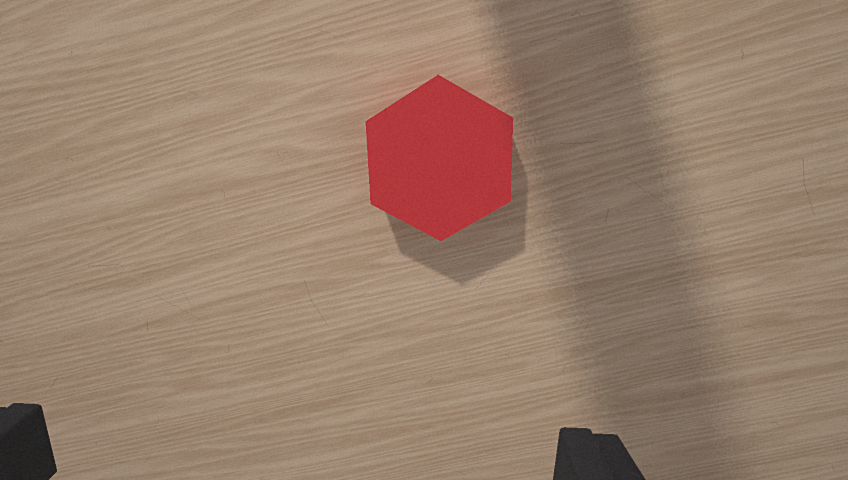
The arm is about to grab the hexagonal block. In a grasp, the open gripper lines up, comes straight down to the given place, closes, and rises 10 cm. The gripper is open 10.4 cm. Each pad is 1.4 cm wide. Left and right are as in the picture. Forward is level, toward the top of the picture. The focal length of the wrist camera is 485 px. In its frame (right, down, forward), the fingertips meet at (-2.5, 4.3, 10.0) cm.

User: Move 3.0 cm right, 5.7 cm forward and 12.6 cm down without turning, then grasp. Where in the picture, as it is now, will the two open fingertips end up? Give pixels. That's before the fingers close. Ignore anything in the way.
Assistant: (320, 119) and (570, 127)

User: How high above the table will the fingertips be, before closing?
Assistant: 1.1 cm

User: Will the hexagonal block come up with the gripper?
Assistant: Yes.

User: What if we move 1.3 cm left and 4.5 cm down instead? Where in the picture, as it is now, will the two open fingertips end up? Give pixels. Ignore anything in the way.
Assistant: (123, 332) and (473, 346)

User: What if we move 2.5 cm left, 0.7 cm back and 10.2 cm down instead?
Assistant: (183, 281) and (434, 291)

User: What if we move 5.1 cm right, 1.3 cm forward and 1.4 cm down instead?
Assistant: (308, 351) and (776, 371)

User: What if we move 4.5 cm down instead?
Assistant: (167, 333) and (519, 347)

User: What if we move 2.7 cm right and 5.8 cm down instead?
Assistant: (272, 315) and (598, 328)
